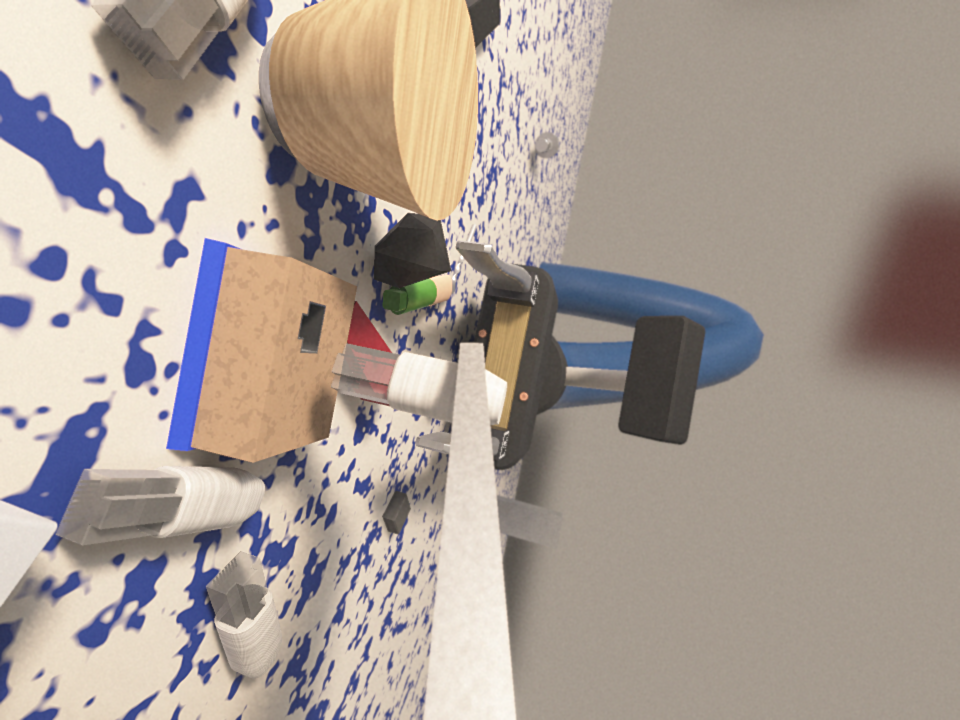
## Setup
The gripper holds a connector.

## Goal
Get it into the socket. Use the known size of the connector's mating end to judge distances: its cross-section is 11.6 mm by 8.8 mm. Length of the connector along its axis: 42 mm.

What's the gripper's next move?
Roll the connector 17° counterclockwise, as seen from its tail end. Shift the connector 8.6 mm up in the image. Then slide it straight in.
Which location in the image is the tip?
(342, 368)
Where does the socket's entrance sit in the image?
(313, 328)
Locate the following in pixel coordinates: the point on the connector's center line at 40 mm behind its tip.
(496, 401)
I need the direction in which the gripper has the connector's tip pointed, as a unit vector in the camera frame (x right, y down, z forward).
[-0.97, -0.20, 0.15]
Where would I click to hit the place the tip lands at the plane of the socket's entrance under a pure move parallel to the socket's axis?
(307, 361)
